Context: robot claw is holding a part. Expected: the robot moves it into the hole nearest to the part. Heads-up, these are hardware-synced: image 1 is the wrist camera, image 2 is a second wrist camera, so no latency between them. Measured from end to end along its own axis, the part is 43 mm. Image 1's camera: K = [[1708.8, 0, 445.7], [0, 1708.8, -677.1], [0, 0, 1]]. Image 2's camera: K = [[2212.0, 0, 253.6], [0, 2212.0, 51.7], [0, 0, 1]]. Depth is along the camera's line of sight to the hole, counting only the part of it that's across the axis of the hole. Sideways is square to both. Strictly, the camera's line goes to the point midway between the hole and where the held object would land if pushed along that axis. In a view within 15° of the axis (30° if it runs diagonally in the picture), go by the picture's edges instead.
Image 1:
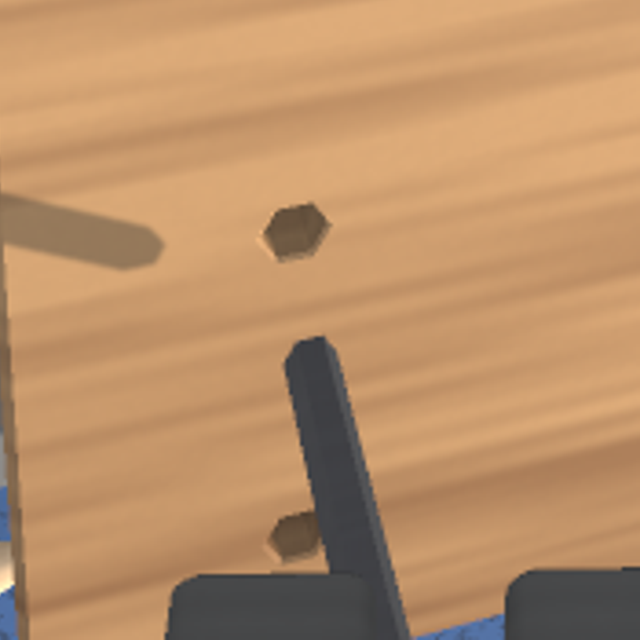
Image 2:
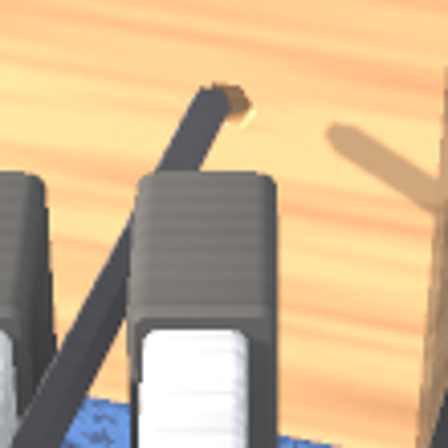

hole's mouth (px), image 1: (294, 233)
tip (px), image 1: (309, 354)
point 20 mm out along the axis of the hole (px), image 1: (372, 545)
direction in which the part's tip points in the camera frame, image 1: [-0.27, -0.27, 0.92]
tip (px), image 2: (212, 101)
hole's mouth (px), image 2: (228, 106)
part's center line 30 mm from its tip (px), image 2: (80, 356)
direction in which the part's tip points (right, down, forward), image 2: [0.26, -0.52, 0.82]
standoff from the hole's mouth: 5.1 mm
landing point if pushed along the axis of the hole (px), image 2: (230, 65)
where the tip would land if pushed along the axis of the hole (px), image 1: (292, 284)

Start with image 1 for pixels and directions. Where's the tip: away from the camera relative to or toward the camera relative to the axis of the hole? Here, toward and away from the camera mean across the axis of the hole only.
away

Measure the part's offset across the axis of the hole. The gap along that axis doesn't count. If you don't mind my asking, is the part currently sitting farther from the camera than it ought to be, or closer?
farther

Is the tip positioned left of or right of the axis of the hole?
left

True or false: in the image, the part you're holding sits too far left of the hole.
True

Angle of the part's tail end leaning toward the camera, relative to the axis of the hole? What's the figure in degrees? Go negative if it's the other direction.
0
